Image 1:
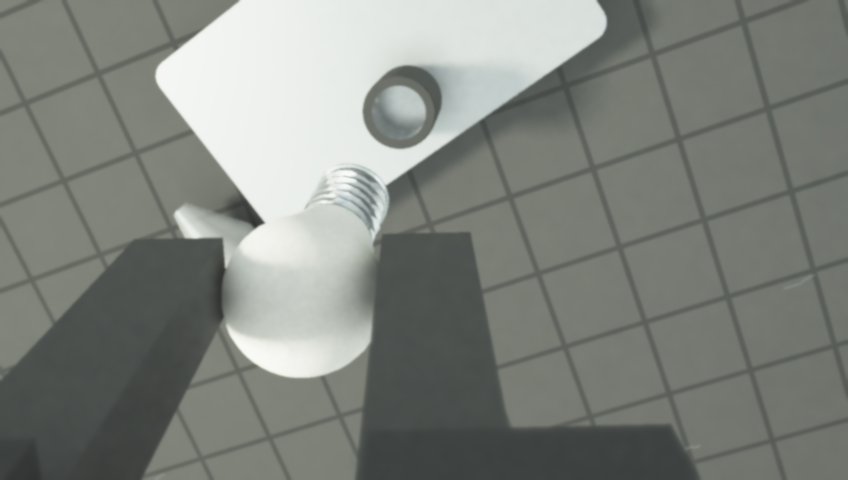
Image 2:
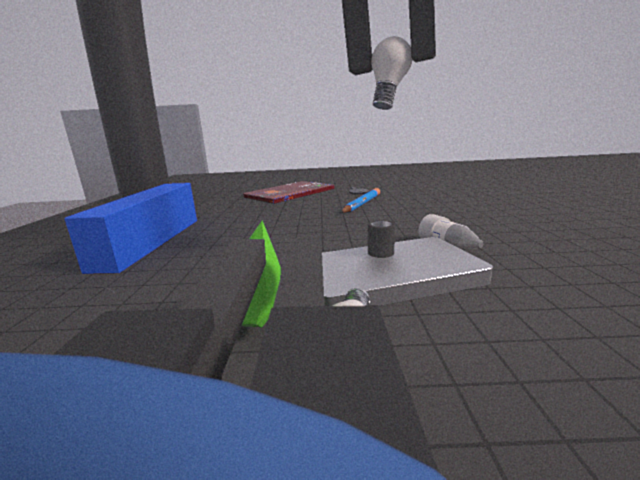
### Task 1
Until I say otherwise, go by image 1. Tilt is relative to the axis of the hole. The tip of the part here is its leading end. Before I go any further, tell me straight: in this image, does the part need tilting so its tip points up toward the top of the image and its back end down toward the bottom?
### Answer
No
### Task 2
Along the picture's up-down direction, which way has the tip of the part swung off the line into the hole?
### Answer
Upward
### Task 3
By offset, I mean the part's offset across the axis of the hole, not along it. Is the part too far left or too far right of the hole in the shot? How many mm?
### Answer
Right, 0.9 mm
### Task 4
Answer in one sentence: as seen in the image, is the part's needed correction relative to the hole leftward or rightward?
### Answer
Its needed correction is leftward.
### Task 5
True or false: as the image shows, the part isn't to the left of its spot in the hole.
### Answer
True
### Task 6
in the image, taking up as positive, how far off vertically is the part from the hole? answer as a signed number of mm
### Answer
-1.1 mm
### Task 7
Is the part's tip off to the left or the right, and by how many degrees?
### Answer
The right, 8°
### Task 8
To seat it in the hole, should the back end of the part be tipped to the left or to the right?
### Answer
right
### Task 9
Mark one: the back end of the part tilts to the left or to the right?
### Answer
left
